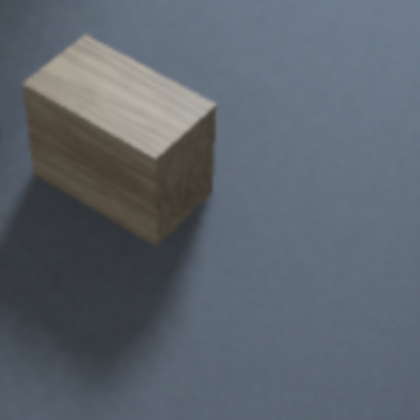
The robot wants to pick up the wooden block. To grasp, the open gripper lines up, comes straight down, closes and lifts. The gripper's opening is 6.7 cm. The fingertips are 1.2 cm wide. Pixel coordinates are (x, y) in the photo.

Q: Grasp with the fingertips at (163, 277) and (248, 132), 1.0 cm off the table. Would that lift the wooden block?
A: No
